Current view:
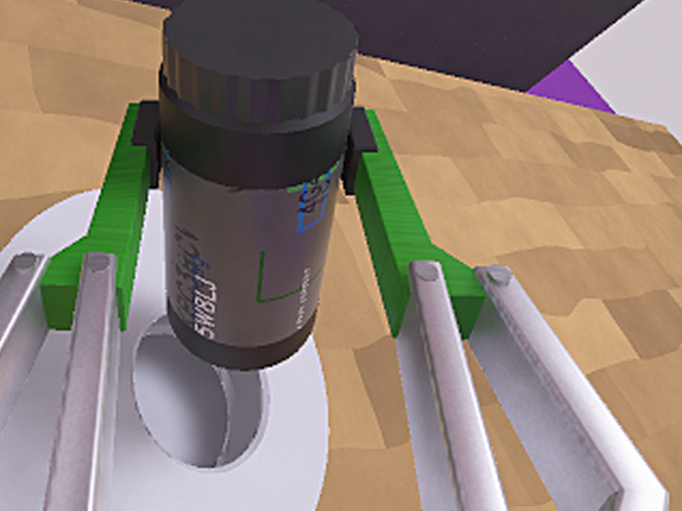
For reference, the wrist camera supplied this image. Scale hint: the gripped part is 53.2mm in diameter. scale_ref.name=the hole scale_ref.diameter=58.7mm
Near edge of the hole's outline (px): [148, 423]
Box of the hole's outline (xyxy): [135, 305, 265, 466]
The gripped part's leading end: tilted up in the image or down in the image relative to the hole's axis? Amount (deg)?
Down, 26 deg
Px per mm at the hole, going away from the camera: 2.2
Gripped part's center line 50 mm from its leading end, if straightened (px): [327, 234]
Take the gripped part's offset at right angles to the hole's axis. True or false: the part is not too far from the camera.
True
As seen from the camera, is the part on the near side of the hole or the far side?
near
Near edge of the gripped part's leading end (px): [192, 349]
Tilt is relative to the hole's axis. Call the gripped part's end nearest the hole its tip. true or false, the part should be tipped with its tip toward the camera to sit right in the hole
true
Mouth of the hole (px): [203, 379]
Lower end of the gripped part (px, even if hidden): [240, 303]
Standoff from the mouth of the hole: 44 mm
